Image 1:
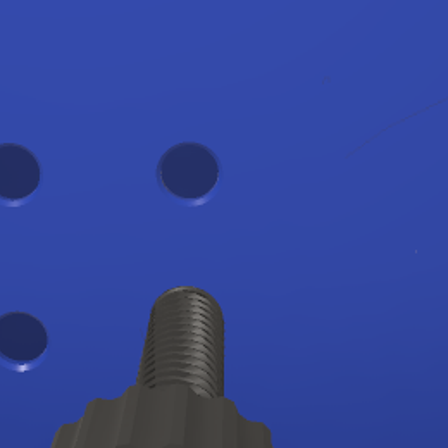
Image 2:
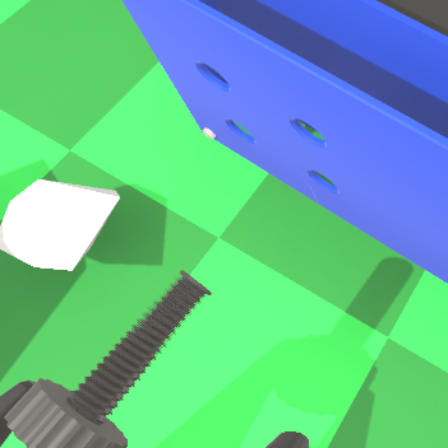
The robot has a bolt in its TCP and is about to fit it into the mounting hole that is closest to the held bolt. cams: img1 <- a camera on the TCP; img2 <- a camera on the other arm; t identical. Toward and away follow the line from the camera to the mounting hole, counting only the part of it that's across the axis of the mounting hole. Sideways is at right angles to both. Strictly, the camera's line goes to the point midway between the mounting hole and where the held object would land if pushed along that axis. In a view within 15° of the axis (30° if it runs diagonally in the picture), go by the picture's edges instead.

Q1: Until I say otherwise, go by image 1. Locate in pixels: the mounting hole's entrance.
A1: (189, 174)

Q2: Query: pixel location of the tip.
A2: (187, 319)

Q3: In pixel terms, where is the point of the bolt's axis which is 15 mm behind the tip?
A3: (177, 408)

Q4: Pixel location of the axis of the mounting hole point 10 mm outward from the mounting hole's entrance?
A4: (188, 198)

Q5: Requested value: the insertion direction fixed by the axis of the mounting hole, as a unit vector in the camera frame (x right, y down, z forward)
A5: [0.04, -0.15, 0.99]

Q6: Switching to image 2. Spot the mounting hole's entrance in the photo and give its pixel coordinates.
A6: (308, 133)

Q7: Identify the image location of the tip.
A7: (197, 281)

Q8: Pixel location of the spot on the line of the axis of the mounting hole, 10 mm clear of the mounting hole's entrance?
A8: (278, 168)

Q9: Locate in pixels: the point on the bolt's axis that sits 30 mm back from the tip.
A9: (66, 433)

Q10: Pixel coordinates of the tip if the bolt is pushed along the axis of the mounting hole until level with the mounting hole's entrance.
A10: (312, 141)

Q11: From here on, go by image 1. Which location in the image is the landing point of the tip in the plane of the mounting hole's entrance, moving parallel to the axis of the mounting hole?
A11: (192, 198)

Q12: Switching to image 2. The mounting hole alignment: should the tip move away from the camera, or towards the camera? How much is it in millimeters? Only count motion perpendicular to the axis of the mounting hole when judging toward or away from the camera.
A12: towards, 3.3 mm

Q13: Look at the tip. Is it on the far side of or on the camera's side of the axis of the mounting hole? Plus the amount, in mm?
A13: far side, 3.3 mm

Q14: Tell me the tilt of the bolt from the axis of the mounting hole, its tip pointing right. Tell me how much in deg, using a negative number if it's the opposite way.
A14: +2

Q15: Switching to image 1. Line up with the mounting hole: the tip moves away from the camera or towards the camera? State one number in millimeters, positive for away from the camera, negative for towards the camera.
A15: -3.7
